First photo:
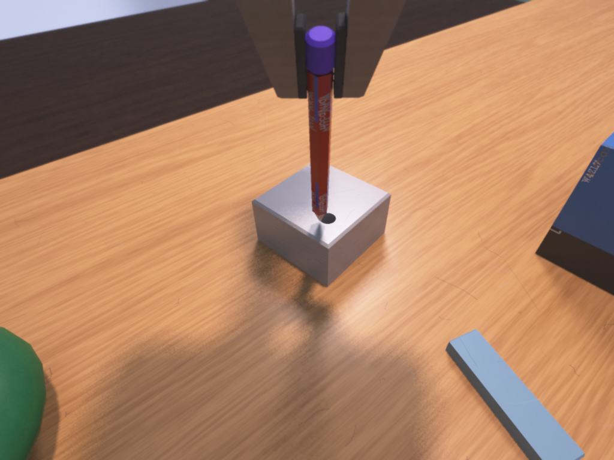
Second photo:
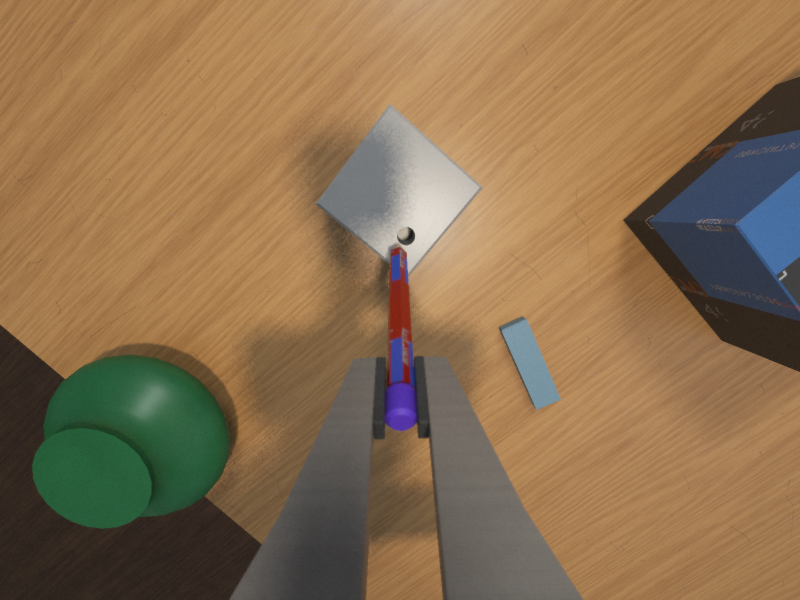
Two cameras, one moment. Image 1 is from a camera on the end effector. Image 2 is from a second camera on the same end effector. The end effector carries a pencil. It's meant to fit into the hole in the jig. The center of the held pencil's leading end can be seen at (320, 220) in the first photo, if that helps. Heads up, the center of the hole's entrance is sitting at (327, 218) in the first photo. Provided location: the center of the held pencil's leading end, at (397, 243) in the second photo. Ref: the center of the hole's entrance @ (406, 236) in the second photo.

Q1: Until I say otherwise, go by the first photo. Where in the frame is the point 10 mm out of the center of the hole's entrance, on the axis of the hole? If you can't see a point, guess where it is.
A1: (328, 202)
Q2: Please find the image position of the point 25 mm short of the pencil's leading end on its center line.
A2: (320, 192)
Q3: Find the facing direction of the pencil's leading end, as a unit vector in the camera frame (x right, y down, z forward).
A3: [0.03, 0.44, 0.90]
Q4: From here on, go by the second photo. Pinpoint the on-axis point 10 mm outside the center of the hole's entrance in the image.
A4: (406, 237)
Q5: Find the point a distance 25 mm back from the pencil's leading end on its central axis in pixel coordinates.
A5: (398, 270)
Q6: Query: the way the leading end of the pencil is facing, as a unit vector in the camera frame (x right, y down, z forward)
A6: [-0.01, -0.56, 0.83]
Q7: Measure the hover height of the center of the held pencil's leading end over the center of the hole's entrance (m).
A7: 0.0011
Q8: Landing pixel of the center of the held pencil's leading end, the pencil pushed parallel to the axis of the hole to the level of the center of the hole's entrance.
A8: (397, 243)
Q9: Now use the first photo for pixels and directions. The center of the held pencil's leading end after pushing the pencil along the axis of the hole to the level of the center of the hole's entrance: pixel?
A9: (320, 222)
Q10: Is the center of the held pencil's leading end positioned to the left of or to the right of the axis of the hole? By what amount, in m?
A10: 0.0037 m left
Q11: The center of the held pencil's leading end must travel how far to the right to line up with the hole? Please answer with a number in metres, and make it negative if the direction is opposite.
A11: 0.0037
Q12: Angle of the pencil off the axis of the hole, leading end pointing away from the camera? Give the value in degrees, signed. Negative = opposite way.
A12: 20
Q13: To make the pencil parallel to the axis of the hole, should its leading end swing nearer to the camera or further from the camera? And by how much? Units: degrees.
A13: 20° nearer
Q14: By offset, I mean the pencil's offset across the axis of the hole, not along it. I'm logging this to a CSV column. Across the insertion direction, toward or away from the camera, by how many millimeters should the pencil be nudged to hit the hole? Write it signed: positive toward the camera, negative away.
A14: -3.0
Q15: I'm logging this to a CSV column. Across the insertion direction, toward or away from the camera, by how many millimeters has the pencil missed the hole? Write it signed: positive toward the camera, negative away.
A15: 3.0
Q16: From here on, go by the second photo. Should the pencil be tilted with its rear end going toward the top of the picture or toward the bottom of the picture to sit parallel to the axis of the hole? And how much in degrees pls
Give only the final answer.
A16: 20° up
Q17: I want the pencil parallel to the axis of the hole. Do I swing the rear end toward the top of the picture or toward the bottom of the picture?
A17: Up
